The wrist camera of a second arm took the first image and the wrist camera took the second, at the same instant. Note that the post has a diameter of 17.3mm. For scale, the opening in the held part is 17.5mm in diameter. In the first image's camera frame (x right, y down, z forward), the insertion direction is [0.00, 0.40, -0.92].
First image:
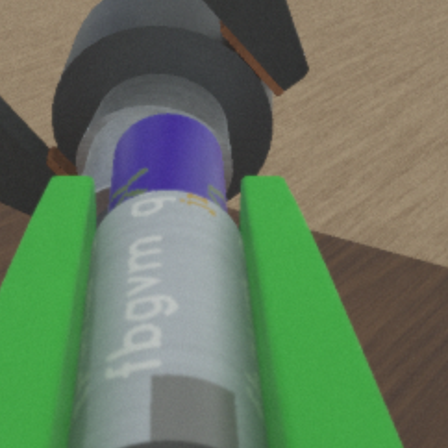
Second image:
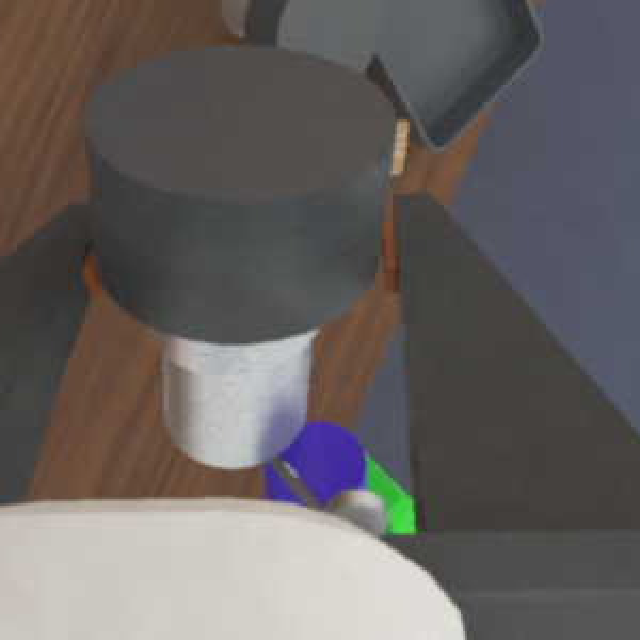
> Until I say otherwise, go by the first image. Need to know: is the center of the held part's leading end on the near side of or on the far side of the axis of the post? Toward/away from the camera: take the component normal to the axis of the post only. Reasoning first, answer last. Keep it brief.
The first image: leading end at (140, 243), post at (167, 162)
The second image: leading end at (236, 407), post at (315, 464)
Let g be the gap along the axis, d the offset away from the first image's camera, and s the offset to the right in the first image
s ≈ -4.2 mm
In the first image it looks -13.5 mm out along the axis: 0.5 g - 0.87 d - 0.02 s = -13.5
In the second image it looks 10.4 mm out along the axis: 0.61 g + 0.64 d + 0.47 s = 10.4
Solving: g = 2.4 mm, d = 17.0 mm
Answer: Far side
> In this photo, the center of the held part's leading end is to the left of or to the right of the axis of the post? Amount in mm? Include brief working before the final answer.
Leading end at (140, 243), post at (167, 162)
Gap along the axis ≈ 2.3 mm
Pushed straight on, it lands at (139, 251)
Its miss has a component of 25.9 px left
Scale that way ≈ 6.18 px/mm
Offset = 25.9 / 6.18 = 4.2 mm
Answer: Left, 4.2 mm
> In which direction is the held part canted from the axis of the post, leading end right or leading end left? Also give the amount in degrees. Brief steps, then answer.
Leading end at (140, 243)
50 mm back along its center line: (166, 95)
If it were straight, that would be at (146, 108)
The difference has a component of 20.3 px right
At about 4.71 px/mm, that's 20.3 / 4.71 = 4.3 mm
Its back end leans asin(4.3 / 50) = 5° that way, so its leading end points left
Answer: Left, 5 deg
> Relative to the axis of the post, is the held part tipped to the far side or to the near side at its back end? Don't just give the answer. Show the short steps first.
Leading end at (140, 243)
50 mm back along its center line: (166, 95)
If it were straight, that would be at (146, 108)
The difference has a component of 13.7 px to the near side
At about 4.22 px/mm, that's 13.7 / 4.22 = 3.2 mm
Its back end leans asin(3.2 / 50) = 4° that way, so its leading end points to the far side
Answer: Near side
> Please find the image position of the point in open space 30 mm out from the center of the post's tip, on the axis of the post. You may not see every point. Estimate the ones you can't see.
(167, 81)
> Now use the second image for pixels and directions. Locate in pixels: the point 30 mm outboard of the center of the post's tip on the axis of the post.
(306, 332)
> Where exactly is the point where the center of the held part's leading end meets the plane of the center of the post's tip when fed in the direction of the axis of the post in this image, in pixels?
(237, 416)
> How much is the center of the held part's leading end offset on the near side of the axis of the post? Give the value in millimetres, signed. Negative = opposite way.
-12.2
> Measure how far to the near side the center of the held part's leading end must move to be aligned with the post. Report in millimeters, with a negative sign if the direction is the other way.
+12.2
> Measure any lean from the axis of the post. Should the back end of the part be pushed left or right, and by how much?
Left, 6°
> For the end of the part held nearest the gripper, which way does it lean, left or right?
right
